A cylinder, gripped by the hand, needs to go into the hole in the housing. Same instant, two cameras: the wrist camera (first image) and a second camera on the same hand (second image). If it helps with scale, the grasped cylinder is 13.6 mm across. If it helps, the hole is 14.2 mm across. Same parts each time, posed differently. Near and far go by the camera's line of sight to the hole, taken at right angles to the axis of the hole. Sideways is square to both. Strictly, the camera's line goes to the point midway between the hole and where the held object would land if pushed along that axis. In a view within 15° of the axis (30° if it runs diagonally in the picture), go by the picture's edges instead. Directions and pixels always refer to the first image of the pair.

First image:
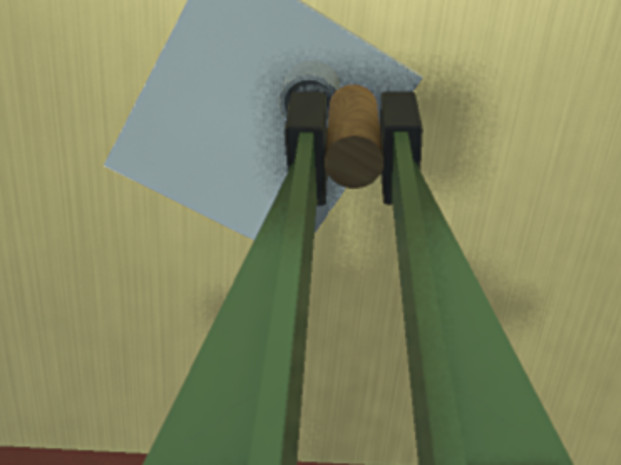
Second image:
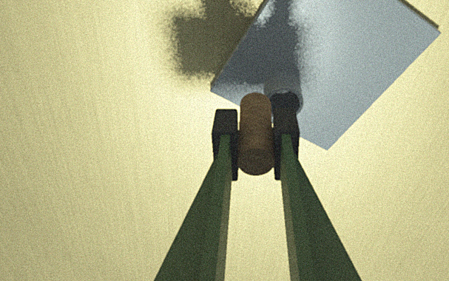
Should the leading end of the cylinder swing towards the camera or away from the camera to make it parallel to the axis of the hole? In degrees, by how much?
0 degrees

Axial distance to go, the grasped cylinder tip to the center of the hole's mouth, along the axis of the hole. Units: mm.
1.6 mm

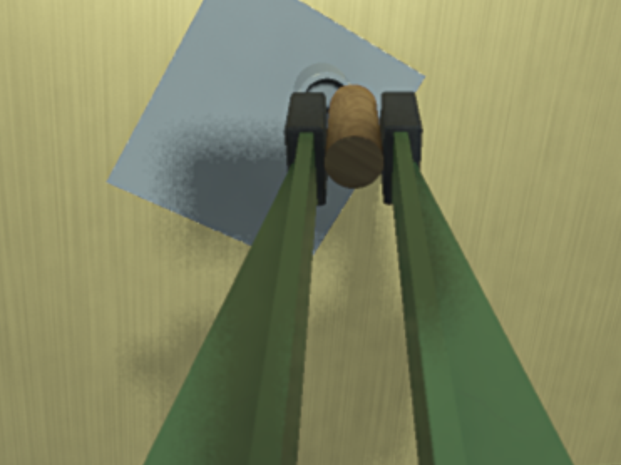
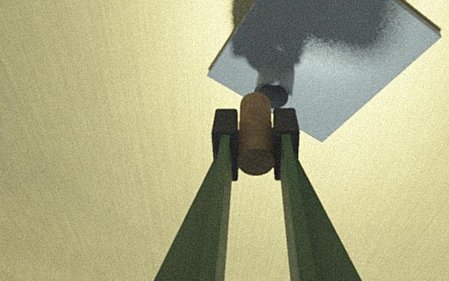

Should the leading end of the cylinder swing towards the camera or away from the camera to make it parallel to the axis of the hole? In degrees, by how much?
1 degree away

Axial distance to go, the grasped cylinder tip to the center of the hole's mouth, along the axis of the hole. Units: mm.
7.4 mm

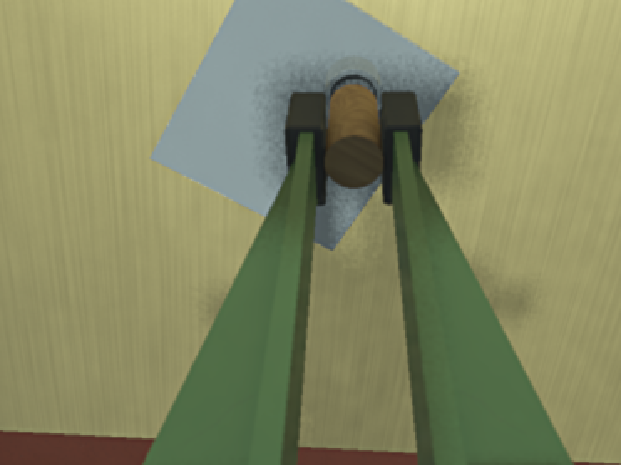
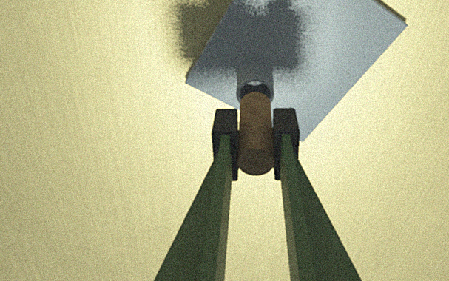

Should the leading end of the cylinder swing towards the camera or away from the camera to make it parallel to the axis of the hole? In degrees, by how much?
0 degrees

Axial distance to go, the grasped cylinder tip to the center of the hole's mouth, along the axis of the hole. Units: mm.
8.3 mm
